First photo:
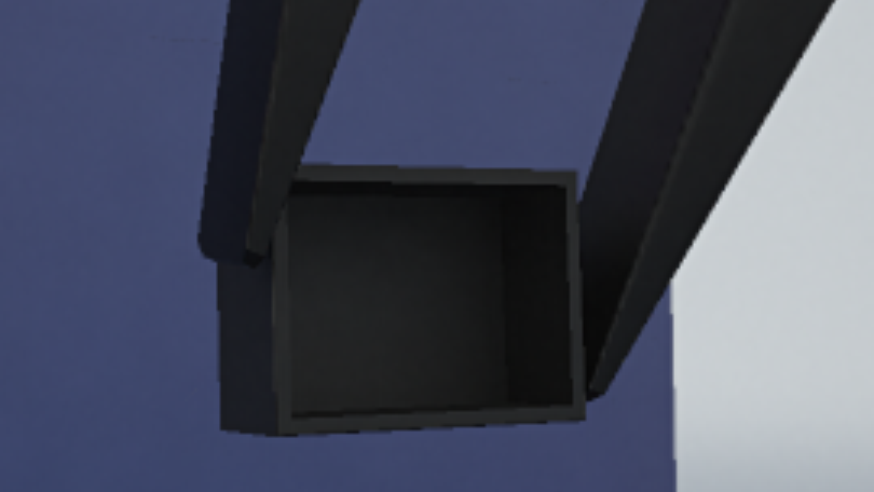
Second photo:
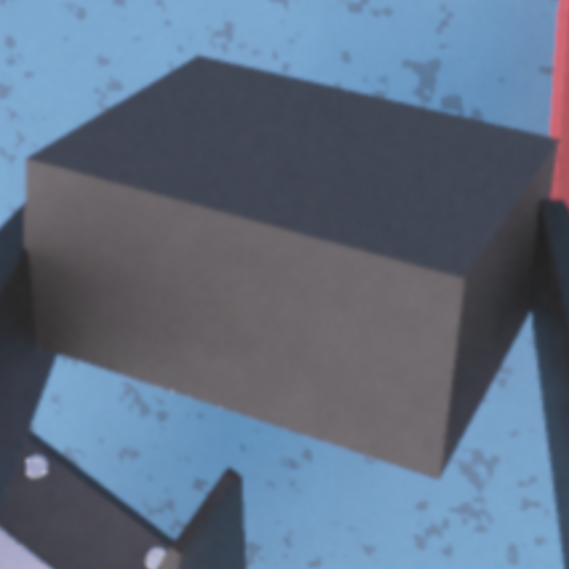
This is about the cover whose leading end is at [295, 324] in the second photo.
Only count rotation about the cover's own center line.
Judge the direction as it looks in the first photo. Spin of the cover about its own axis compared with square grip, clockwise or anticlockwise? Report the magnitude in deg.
Anticlockwise, 20°
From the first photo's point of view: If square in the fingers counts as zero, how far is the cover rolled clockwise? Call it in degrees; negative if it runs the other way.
-20
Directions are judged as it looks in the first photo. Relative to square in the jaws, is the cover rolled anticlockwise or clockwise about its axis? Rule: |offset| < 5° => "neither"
Anticlockwise
